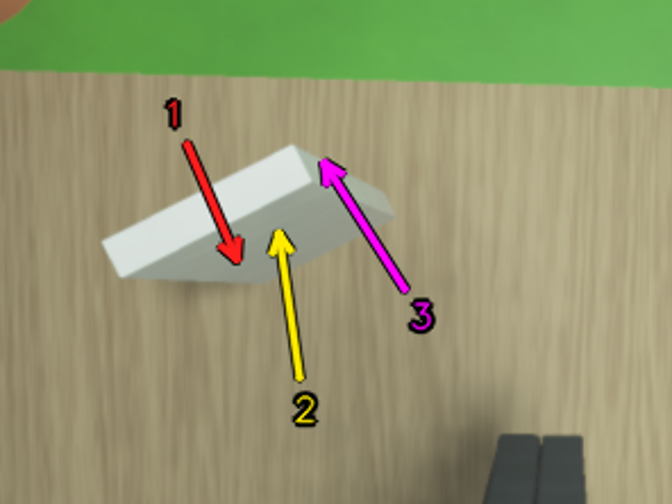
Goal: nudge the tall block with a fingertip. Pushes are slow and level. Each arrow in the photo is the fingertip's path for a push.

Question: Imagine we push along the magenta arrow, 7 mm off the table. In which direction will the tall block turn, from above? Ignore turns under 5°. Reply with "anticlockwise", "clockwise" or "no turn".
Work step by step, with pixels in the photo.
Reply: The push goes from [405, 289] to [324, 163].
In the photo, it goes mostly up.
The center of mass is at [276, 227]. Projected to the push's height, it's at [318, 236].
The push's line passes right of the center of mass.
Pushing up, right of the center of mass, turns it counterclockwise.
Answer: anticlockwise
